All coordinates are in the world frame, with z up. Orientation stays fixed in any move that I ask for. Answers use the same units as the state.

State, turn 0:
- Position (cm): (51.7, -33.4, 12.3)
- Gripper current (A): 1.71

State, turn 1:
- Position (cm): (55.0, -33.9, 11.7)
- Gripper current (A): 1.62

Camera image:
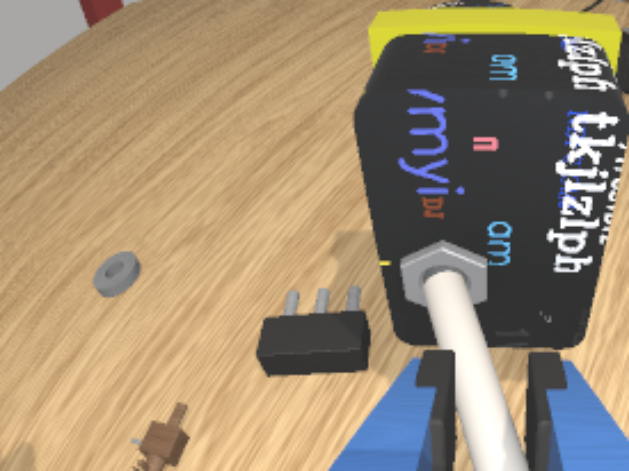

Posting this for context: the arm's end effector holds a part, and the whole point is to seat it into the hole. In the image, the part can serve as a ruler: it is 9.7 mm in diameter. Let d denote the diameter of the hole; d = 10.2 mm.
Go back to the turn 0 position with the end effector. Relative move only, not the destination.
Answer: (-3.3, 0.5, 0.6)
